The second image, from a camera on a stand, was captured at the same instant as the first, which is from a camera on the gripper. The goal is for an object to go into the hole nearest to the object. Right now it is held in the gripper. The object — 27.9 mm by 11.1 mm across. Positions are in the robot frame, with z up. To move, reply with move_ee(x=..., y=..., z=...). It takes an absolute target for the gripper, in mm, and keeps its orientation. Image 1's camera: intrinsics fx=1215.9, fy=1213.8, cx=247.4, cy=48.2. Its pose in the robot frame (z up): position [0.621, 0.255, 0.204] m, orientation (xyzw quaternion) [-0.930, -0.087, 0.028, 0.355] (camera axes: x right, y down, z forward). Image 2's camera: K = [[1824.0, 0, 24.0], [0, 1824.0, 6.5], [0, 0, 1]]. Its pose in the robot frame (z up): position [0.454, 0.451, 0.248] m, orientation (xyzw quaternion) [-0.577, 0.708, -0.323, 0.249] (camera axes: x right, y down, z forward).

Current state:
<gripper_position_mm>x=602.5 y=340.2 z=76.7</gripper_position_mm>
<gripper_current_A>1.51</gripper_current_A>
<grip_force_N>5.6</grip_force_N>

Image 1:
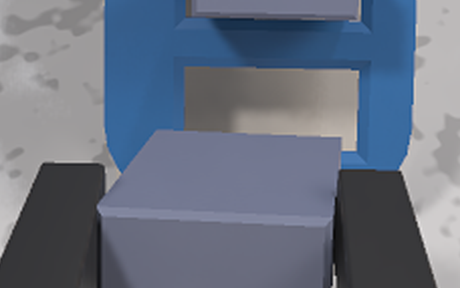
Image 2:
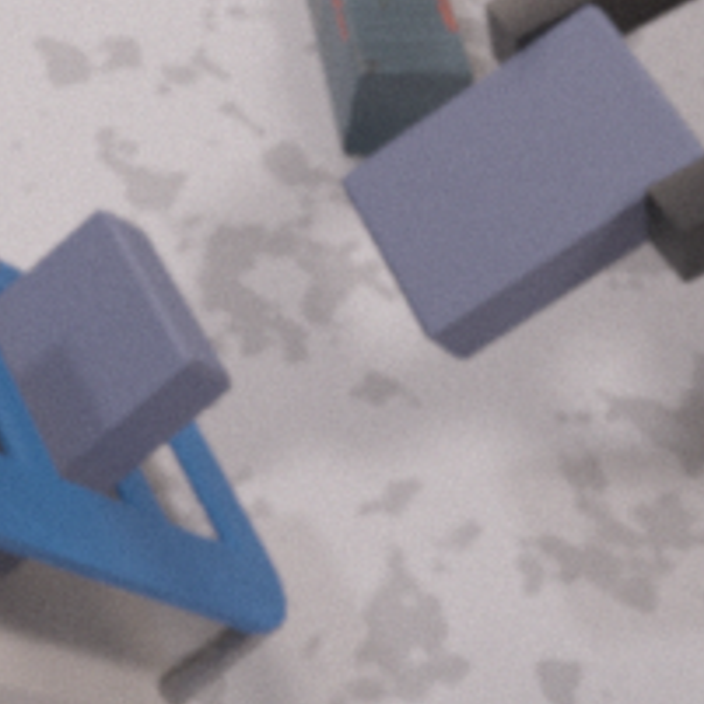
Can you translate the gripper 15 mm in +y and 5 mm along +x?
move_ee(x=607.5, y=355.2, z=76.7)
